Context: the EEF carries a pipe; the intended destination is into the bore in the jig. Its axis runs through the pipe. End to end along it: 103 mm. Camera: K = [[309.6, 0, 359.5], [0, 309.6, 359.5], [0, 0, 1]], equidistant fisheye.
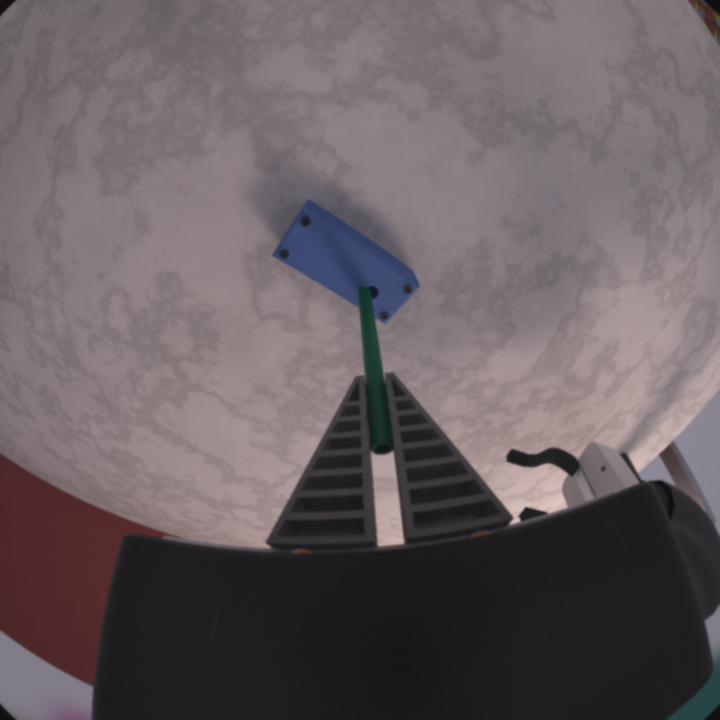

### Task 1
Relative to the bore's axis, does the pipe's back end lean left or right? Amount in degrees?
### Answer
Right, 0.5 degrees

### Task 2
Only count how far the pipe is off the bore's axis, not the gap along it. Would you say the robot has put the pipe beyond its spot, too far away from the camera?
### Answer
No

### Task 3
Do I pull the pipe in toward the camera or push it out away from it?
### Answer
Push it out away from the camera, 1.5 mm.

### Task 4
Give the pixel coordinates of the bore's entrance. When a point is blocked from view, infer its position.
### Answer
[371, 292]

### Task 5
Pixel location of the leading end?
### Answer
[364, 292]

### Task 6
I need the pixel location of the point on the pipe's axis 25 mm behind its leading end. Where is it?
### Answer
[367, 314]

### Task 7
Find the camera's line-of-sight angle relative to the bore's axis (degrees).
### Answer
26.8 degrees

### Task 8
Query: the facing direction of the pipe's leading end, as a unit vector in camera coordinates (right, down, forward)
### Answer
[-0.04, -0.63, 0.78]

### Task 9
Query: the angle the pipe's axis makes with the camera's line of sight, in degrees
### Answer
26.8 degrees

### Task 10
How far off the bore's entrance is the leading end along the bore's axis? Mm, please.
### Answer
1.4 mm

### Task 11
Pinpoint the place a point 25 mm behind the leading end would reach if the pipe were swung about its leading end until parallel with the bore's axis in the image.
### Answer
[366, 314]

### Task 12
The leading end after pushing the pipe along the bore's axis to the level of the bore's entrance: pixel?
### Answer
[364, 291]
